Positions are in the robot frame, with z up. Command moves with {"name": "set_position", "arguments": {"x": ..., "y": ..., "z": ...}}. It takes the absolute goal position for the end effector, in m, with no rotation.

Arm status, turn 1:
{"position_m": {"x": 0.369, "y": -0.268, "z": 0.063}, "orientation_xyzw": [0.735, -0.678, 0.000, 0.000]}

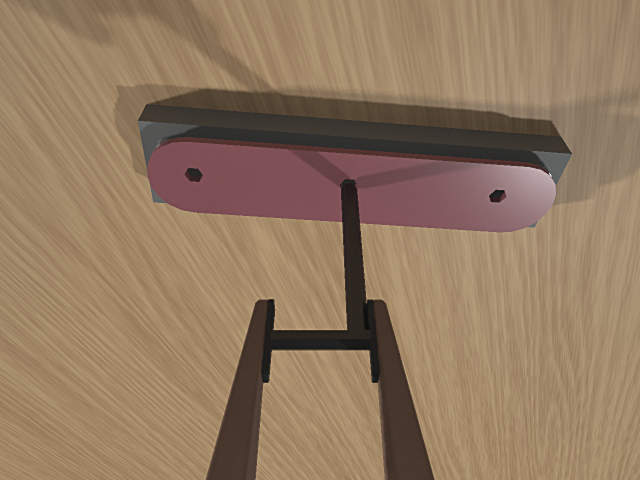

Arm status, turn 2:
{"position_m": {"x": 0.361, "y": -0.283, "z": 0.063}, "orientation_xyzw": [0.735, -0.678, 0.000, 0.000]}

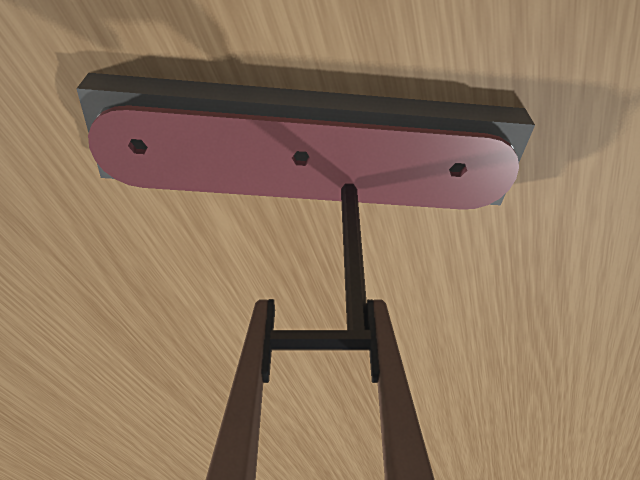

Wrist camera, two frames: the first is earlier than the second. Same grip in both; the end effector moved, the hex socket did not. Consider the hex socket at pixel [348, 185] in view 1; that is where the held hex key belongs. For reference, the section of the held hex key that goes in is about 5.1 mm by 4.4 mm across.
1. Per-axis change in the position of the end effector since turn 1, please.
{"x": -0.008, "y": -0.015, "z": 0.000}

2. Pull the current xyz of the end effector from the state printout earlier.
{"x": 0.361, "y": -0.283, "z": 0.063}

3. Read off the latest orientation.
[0.735, -0.678, 0.000, 0.000]
